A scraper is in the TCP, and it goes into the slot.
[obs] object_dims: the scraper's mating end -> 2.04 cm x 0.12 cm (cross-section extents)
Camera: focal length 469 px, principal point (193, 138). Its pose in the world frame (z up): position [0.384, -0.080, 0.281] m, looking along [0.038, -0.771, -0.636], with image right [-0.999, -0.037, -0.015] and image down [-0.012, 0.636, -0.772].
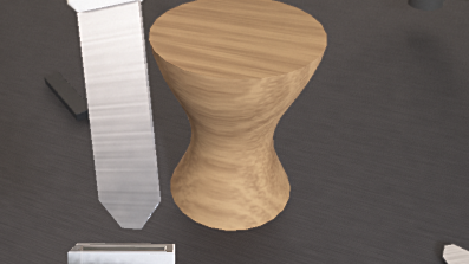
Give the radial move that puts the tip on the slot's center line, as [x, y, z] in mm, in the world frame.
[2.3, 0.5, 0.4]

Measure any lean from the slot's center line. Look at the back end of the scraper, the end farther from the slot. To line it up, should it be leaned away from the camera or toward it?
Away

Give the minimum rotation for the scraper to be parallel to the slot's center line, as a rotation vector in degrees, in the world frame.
[4, -5, -4]

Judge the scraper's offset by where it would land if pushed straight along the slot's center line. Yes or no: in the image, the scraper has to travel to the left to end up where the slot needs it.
Yes

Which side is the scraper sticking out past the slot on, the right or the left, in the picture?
right

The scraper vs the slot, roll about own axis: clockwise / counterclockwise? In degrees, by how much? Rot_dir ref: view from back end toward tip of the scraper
clockwise, 29°

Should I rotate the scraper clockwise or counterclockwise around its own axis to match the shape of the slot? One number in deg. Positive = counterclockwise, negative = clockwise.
29

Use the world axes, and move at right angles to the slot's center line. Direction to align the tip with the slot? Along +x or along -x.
+x

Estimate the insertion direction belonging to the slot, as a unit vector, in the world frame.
[0.00, 0.61, -0.79]

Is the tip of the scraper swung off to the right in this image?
Yes.

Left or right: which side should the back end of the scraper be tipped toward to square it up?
Right
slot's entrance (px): (123, 247)
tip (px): (131, 228)
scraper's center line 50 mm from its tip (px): (112, 49)
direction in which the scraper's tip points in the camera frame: [0.09, 0.99, 0.10]
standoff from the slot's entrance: 5.3 mm
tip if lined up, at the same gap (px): (123, 228)
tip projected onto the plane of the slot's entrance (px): (131, 246)
